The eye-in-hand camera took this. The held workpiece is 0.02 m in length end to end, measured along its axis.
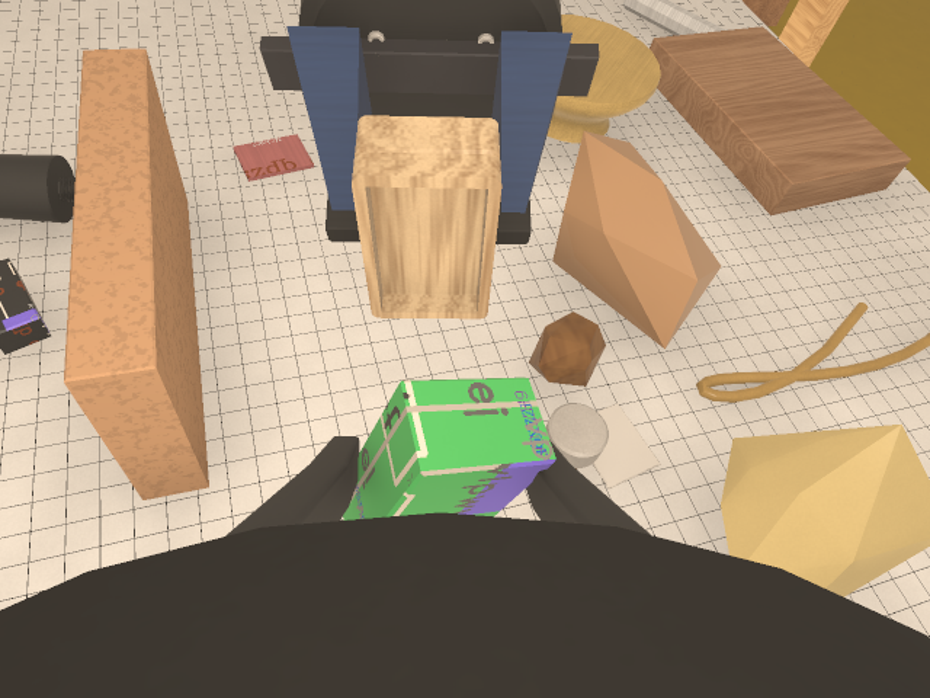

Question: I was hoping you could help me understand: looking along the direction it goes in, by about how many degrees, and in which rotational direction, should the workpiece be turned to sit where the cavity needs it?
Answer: 20.3° counterclockwise

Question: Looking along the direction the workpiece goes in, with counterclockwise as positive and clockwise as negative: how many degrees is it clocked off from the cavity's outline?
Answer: -20.3°

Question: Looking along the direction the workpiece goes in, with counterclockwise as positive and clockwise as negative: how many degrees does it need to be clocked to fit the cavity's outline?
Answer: 20.3°

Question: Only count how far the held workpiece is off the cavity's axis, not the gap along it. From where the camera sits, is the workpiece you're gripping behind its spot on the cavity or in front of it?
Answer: In front

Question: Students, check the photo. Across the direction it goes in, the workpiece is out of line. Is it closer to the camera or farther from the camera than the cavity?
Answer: Closer

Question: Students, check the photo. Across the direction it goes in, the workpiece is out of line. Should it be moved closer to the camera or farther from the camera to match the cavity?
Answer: Farther

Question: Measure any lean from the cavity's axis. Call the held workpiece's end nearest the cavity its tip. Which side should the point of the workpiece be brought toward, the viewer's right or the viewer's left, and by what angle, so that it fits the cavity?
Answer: The viewer's right, 13.6°

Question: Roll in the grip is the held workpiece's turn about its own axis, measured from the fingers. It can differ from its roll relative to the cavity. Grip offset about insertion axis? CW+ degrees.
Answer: +20.3°

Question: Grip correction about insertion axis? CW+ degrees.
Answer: -20.3°
